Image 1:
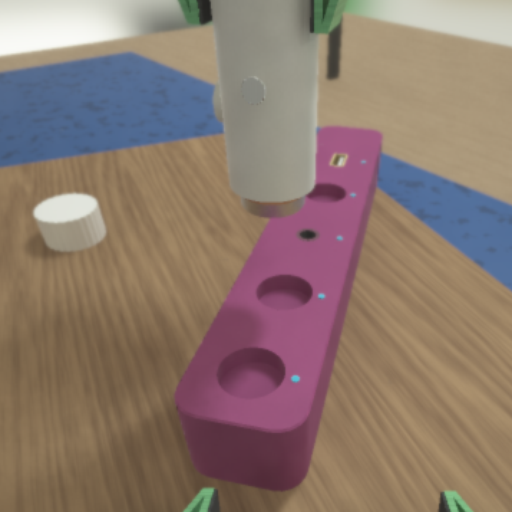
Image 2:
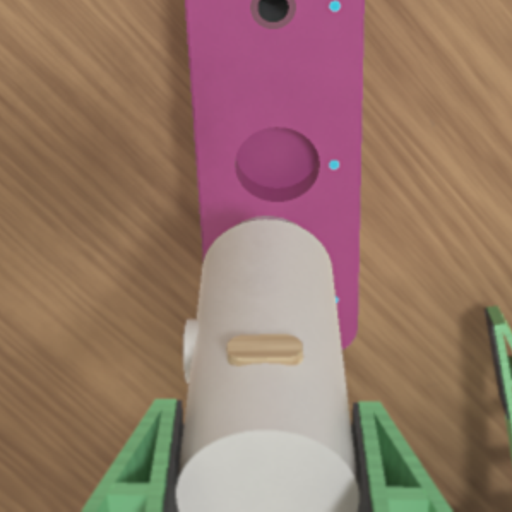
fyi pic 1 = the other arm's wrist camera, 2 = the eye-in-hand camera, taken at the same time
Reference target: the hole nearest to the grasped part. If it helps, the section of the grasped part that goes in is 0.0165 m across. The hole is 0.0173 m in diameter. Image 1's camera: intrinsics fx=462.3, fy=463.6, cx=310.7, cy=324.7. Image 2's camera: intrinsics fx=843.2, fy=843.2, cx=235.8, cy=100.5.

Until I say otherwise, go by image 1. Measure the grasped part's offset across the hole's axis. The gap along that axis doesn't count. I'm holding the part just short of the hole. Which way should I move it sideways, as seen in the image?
Right.

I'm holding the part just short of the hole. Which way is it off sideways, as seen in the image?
Left.

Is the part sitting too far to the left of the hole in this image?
Yes
